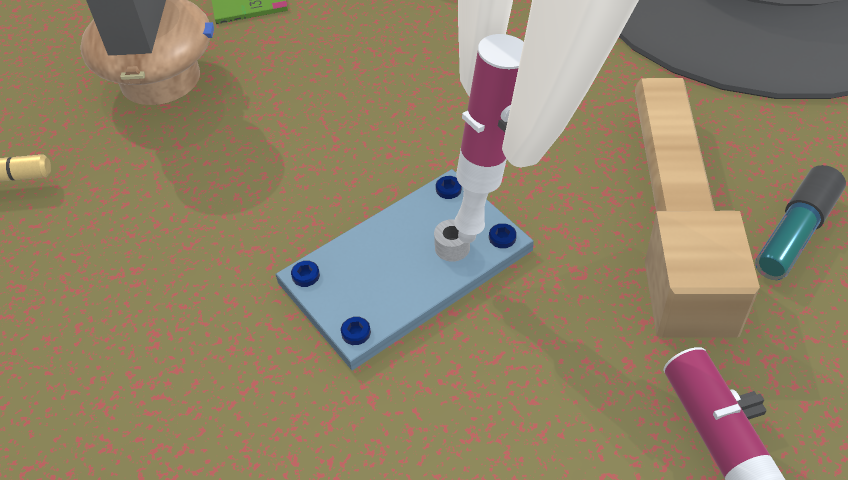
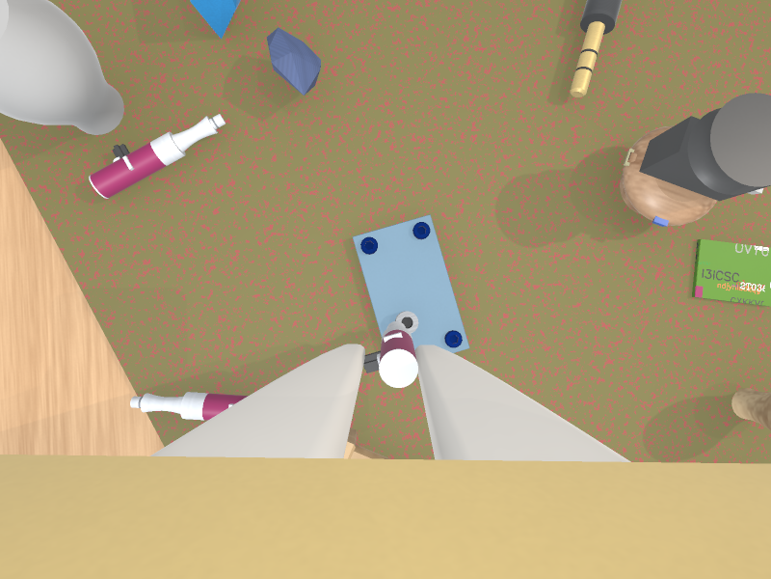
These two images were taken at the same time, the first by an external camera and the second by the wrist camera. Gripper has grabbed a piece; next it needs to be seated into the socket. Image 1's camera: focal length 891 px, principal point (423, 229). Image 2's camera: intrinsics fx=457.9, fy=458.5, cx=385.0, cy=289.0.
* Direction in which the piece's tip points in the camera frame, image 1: [-0.10, 0.66, 0.75]
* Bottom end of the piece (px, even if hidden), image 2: (396, 328)
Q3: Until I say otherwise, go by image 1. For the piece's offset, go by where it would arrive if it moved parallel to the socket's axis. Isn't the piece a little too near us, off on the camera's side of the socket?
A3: Yes
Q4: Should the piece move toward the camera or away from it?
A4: away
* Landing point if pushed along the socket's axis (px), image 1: (467, 242)
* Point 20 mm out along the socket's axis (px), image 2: (411, 324)
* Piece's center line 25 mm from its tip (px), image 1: (481, 162)
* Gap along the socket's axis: 2.4 mm
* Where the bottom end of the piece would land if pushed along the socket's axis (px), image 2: (395, 328)
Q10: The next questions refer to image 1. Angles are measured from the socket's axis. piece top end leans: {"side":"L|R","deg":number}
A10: {"side":"R","deg":8}
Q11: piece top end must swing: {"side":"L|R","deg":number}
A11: {"side":"L","deg":8}
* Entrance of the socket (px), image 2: (407, 322)
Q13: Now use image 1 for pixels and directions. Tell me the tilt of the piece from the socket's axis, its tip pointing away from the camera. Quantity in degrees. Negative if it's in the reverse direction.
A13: -1
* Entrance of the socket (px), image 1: (451, 232)
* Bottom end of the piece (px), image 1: (466, 236)
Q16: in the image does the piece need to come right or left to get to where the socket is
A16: left
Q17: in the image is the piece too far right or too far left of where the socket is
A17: too far right
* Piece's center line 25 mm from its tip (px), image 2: (397, 343)
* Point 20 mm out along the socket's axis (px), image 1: (450, 176)
